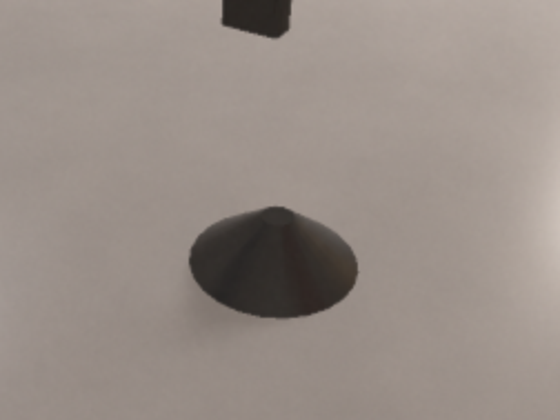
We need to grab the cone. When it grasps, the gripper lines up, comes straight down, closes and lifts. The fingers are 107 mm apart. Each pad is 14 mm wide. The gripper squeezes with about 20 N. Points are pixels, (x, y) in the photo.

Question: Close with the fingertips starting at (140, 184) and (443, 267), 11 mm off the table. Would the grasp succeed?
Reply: No.
